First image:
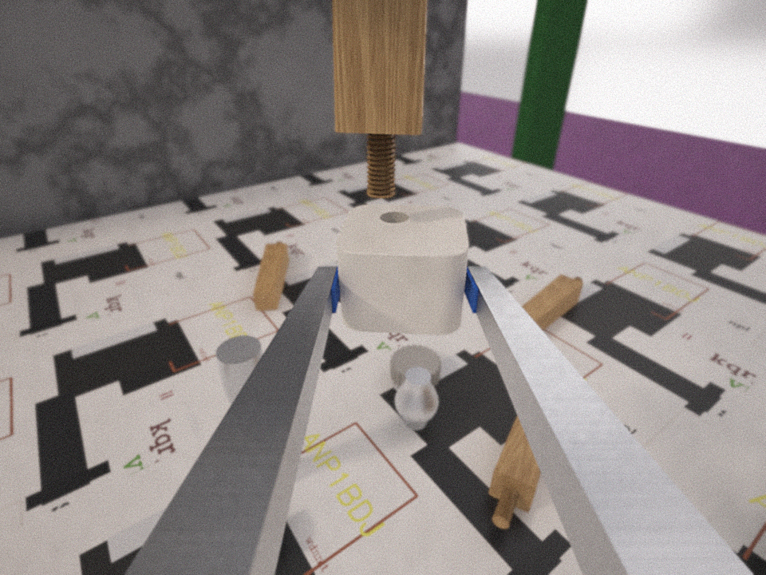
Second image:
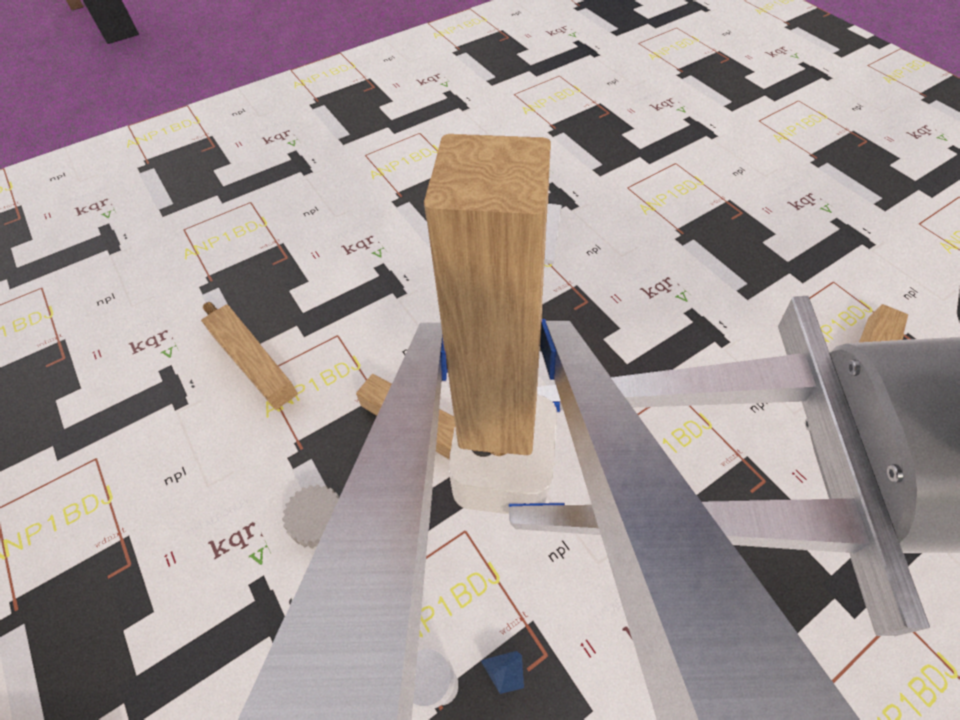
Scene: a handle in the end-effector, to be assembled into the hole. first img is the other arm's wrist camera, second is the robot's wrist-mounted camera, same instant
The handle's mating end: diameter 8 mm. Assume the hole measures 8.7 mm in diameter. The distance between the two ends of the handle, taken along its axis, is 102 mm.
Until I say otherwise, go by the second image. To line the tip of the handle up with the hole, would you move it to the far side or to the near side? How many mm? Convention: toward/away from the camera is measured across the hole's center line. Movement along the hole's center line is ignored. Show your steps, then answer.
The second image: tip at (499, 445), hole at (483, 444)
The first image: tip at (380, 194), hole at (394, 217)
Let g be the gap along the axis, d the offset away from the second image's camera, and s the offset to the right in the second image
s ≈ 5.1 mm
In the second image it looks -0.2 mm out along the axis: 0.39 g + 0.92 d - 0.03 s = -0.2
In the first image it looks 6.4 mm out along the axis: 0.92 g + 0.01 d - 0.39 s = 6.4
Solving: g = 9.2 mm, d = -3.9 mm
Final answer: 3.9 mm to the far side
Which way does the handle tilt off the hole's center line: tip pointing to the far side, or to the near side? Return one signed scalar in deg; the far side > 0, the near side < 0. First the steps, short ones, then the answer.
If it were straight, the handle would be seen about 23° from end-on
It's seen about 24° from end-on
Its tail end leans 24 - 23 = 1° to the far side, so its tip points to the near side
Final answer: -1
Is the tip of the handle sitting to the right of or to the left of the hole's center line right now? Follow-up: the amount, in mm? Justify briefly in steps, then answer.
Tip at (499, 445), hole at (483, 444)
Gap along the axis ≈ 9.2 mm
Pushed straight in, it lands at (498, 456)
Its miss has a component of 15.7 px right
Scale that way ≈ 3.08 px/mm
Offset = 15.7 / 3.08 = 5.1 mm
Final answer: 5.1 mm right
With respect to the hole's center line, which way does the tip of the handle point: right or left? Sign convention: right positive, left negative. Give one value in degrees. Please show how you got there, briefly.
Tip at (499, 445)
50 mm back along its center line: (496, 355)
If it were straight, that would be at (503, 360)
The difference has a component of 7.1 px left
At about 4.32 px/mm, that's 7.1 / 4.32 = 1.6 mm
Its tail end leans asin(1.6 / 50) = 2° that way, so its tip points right
Final answer: +2
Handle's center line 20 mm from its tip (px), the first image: (381, 117)
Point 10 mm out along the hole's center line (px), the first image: (394, 184)
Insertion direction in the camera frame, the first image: [0.01, 0.85, 0.53]
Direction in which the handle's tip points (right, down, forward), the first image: [-0.01, 0.86, 0.51]
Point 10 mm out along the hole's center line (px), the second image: (483, 432)
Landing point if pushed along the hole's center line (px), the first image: (381, 224)
